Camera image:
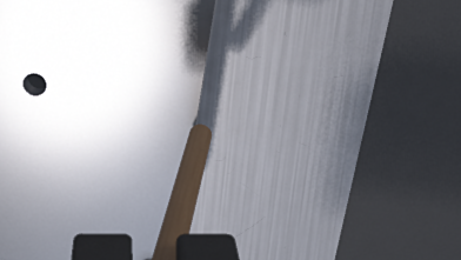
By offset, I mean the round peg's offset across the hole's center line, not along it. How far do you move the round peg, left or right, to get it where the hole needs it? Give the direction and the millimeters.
38 mm left

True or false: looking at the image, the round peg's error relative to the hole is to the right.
True

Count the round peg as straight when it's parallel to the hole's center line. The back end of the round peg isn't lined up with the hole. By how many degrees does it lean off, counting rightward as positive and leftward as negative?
-4°

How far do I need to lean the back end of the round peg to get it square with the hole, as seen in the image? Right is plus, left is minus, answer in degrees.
4°

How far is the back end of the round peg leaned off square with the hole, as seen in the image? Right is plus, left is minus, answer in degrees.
-4°
